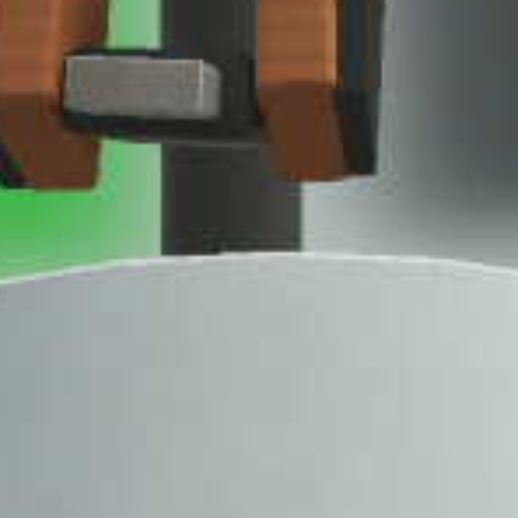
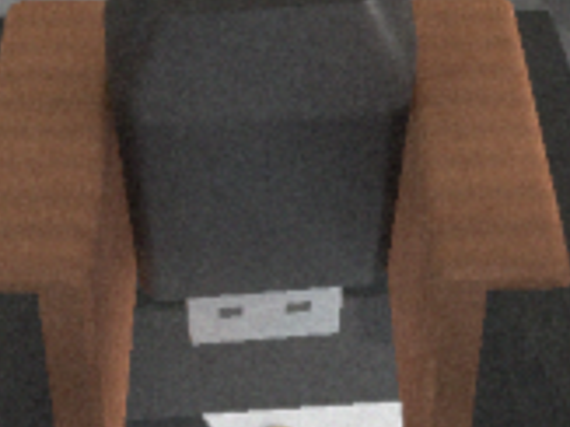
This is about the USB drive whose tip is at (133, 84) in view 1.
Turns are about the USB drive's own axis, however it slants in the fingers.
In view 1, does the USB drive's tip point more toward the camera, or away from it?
Toward
